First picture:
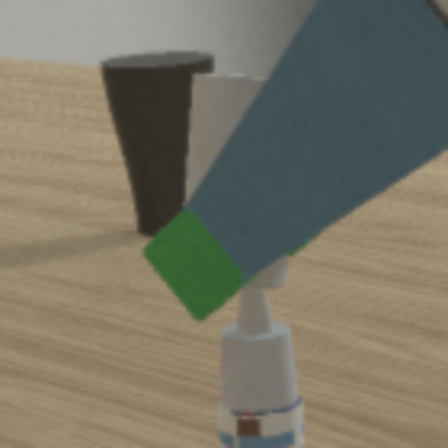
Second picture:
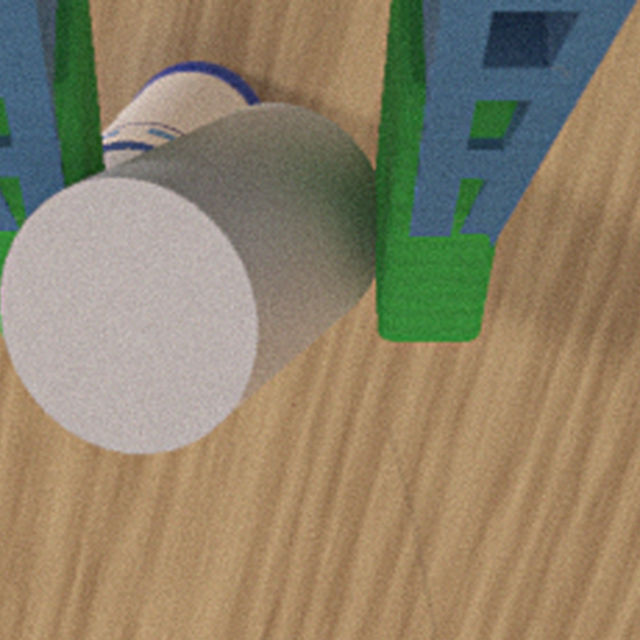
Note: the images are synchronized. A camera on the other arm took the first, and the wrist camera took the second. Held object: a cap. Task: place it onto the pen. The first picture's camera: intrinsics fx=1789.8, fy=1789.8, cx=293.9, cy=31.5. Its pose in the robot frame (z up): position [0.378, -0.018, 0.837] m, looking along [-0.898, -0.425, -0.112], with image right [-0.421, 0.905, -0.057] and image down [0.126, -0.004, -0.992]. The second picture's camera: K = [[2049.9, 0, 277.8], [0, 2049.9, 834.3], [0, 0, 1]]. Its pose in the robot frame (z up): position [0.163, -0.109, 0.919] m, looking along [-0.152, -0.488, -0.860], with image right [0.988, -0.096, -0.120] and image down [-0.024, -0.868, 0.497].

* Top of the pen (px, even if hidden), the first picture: (252, 283)
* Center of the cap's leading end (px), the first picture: (233, 282)
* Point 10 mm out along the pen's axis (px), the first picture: (248, 223)
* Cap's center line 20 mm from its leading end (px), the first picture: (241, 151)
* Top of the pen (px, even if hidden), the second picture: (84, 286)
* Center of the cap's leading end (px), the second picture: (279, 220)
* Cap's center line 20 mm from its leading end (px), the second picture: (189, 279)
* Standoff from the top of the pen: 5 mm
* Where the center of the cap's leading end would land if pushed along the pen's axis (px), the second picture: (286, 205)
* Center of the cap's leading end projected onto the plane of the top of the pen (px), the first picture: (234, 312)
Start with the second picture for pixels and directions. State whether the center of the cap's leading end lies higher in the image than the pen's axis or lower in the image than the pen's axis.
Higher
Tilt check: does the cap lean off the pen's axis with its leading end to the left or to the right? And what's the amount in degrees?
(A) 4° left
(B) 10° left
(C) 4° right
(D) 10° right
D
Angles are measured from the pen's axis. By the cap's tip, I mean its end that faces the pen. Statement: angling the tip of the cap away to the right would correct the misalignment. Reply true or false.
false
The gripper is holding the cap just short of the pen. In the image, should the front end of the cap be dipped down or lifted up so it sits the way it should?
up
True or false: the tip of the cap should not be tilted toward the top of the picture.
False
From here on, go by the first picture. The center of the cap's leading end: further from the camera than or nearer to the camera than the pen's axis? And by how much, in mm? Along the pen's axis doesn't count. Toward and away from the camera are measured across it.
17 mm nearer
